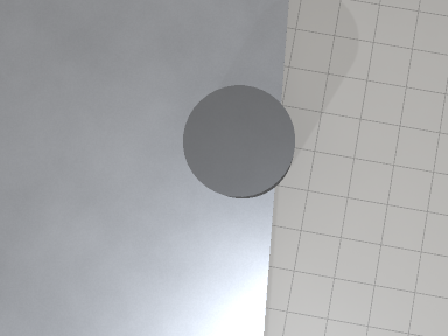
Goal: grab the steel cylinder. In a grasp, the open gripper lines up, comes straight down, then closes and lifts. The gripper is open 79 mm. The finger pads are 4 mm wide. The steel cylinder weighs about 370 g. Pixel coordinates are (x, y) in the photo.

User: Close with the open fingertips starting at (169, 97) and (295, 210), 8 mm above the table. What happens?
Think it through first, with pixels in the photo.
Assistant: Way in: clear.
The fingers overlap it by 17 mm from their tips.
Width at the pads: 47 mm
Once gripped, the pads press on it about 10° from head-on.
Weight: about 370 g
Center of mass: (241, 144), 6 mm horizontally from the middle of where it's gripped
The pads can hold that.
Answer: It's held firmly, and lifts cleanly.
